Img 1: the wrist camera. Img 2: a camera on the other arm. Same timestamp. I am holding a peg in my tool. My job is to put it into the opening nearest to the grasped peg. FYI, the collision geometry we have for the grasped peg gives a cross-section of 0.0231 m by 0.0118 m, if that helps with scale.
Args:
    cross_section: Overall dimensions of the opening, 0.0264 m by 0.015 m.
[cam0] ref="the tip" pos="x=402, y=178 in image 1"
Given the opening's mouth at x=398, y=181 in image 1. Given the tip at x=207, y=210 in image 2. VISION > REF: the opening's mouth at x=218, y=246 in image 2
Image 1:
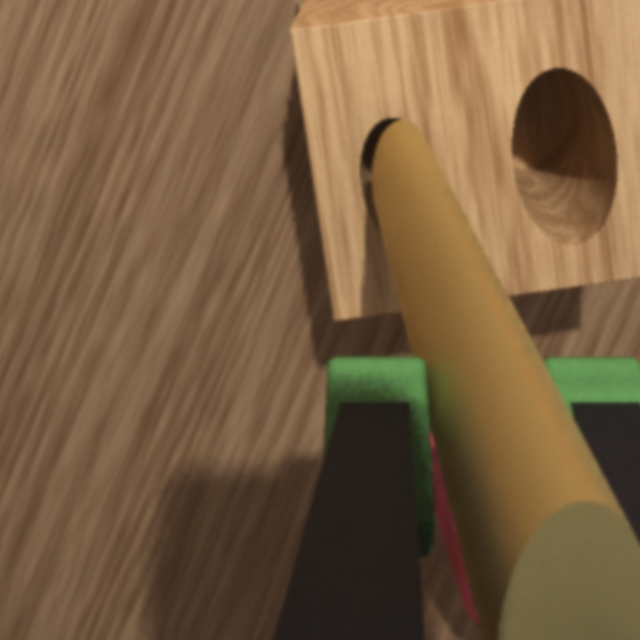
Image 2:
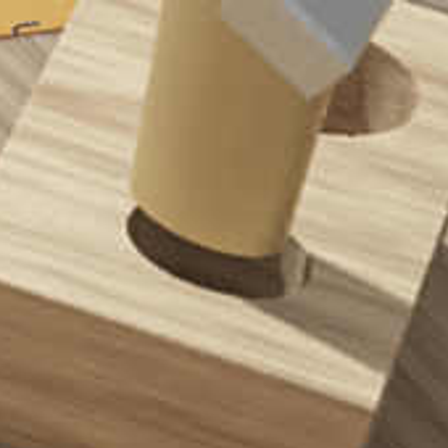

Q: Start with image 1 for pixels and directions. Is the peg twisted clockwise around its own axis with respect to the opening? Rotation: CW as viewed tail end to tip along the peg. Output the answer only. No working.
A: yes

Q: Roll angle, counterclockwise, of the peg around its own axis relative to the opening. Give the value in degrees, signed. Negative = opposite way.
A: -8.0

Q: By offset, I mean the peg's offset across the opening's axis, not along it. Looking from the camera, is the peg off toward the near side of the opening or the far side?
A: Near side

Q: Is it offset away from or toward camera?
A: Toward

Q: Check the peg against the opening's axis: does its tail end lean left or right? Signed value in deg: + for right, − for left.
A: 4.6

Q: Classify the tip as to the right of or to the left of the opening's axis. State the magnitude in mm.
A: 0.9 mm right

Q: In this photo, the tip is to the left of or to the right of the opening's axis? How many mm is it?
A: 0.9 mm right

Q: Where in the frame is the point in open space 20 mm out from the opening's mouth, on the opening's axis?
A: x=405, y=228

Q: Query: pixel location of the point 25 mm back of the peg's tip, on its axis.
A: x=425, y=239

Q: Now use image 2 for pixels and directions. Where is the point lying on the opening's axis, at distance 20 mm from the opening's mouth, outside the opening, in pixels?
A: x=241, y=149

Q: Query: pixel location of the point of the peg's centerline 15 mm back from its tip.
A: x=227, y=129

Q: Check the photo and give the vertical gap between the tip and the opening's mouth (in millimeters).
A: 5.4

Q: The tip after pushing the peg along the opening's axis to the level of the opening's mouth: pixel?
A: x=202, y=235

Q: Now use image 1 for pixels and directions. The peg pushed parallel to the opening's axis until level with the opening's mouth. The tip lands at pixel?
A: x=400, y=167

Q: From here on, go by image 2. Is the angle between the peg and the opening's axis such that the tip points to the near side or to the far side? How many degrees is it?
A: 4.5° to the near side

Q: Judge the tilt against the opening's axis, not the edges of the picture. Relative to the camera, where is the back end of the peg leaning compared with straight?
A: Away from the camera
